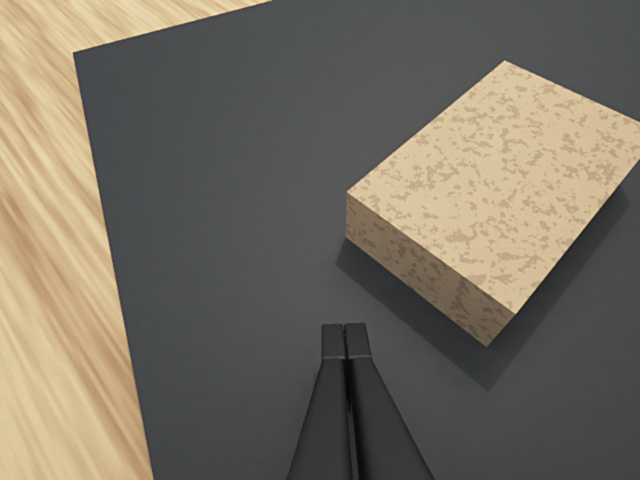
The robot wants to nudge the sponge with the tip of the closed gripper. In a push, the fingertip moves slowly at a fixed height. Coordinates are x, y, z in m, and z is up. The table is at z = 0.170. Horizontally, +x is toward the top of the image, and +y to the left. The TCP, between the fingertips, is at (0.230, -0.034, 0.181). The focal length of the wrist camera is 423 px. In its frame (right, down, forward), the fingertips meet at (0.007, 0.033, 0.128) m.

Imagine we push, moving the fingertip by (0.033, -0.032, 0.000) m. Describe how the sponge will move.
It slides along with almost no turn.
